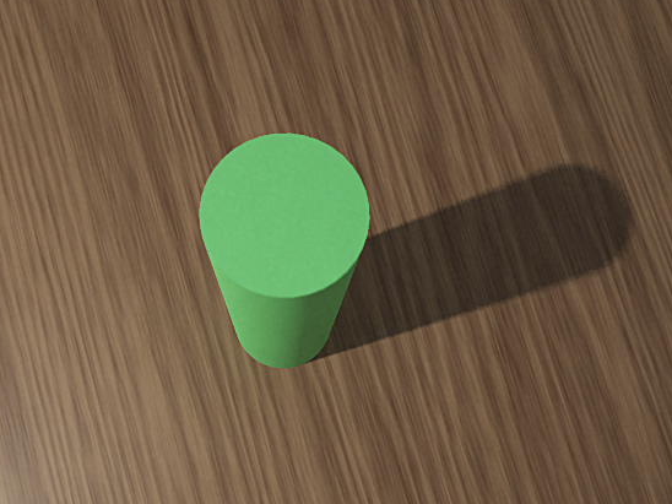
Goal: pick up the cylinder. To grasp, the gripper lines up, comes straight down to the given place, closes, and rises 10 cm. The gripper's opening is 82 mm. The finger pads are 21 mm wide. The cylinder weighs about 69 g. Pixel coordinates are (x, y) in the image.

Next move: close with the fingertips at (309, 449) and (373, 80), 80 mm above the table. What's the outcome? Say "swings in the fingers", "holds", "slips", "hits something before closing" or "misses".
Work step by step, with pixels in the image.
Way in: clear.
The fingers overlap it by 23 mm from their tips.
Width at the pads: 30 mm
Once gripped, the pads press on it about 10° from head-on.
Weight: about 69 g
Center of mass: (283, 281), 10 mm horizontally from the middle of where it's gripped
The pads can hold that.
Answer: holds
